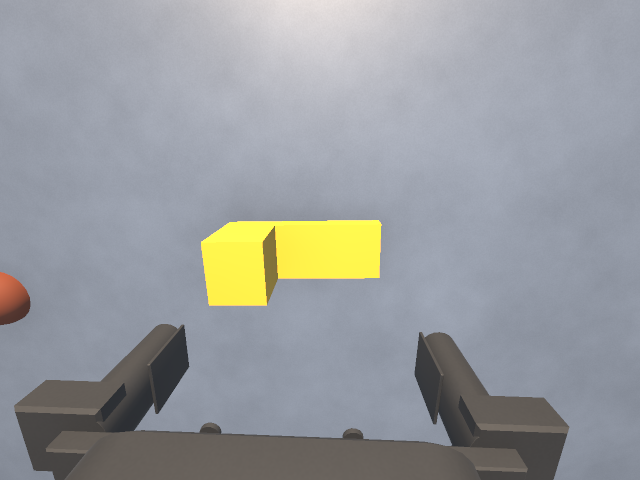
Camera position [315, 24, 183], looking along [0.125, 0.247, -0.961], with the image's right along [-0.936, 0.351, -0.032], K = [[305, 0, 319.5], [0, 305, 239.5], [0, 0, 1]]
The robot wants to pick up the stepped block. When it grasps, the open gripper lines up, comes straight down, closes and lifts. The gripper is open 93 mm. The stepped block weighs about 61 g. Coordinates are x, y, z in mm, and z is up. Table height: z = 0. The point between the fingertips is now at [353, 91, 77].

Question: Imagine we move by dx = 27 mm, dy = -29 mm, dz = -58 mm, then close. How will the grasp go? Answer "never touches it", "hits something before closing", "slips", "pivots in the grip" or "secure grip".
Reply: secure grip
